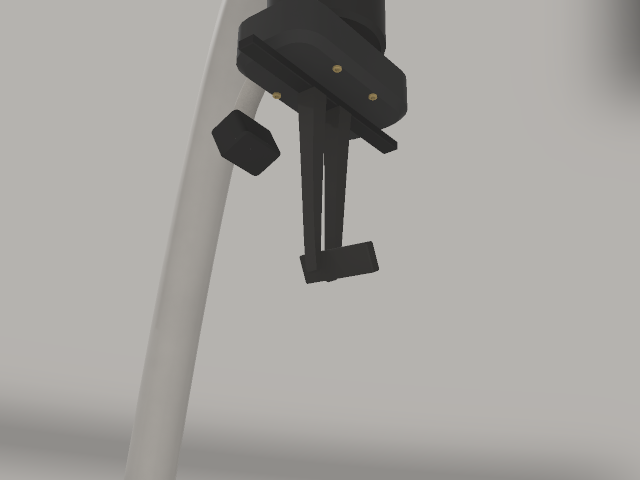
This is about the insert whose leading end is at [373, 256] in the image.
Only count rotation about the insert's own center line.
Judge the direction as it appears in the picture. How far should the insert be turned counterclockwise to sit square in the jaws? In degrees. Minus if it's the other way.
-31
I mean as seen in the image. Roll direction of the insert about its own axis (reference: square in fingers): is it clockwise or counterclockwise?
counterclockwise
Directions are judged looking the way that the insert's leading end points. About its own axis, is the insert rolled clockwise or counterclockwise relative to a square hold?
clockwise
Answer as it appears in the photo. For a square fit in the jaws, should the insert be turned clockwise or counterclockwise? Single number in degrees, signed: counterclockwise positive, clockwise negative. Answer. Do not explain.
-31
